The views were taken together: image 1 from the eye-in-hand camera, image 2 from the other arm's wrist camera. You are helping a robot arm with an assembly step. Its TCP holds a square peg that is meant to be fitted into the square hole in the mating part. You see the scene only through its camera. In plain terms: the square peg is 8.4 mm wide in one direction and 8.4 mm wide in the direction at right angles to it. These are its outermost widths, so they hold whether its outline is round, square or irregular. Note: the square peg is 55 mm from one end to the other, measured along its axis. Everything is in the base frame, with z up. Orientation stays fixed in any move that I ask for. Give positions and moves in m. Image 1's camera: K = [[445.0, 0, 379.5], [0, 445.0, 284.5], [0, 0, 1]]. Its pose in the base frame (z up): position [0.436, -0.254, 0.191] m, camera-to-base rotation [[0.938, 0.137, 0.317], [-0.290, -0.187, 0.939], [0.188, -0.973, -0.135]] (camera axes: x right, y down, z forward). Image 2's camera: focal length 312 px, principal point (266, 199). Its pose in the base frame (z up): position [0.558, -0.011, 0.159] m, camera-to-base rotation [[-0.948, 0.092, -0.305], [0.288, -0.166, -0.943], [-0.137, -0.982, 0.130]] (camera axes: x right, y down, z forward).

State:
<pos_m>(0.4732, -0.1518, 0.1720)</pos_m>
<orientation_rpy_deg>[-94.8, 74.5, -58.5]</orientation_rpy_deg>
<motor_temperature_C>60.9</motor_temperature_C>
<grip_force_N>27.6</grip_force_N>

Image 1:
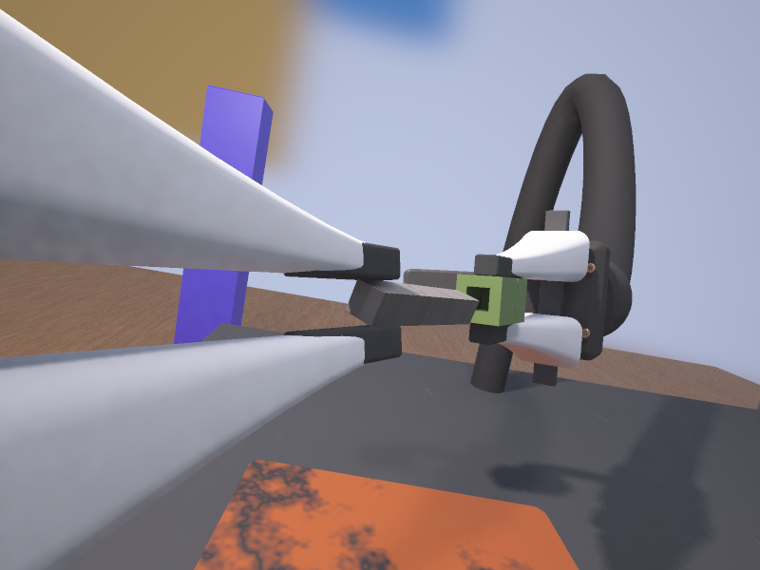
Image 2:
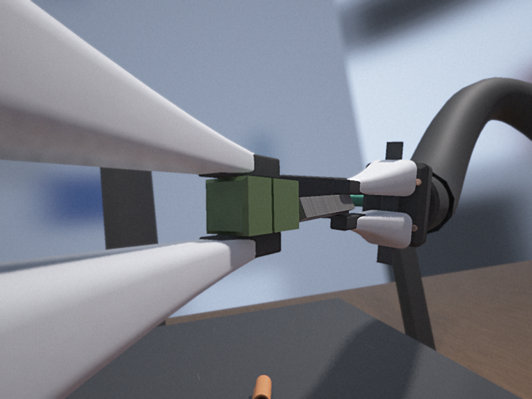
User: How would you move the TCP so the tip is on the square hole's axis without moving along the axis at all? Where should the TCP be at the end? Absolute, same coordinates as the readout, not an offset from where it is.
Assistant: (0.4728, -0.1512, 0.1744)

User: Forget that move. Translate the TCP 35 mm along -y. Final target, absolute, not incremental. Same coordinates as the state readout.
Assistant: (0.4732, -0.1868, 0.1720)
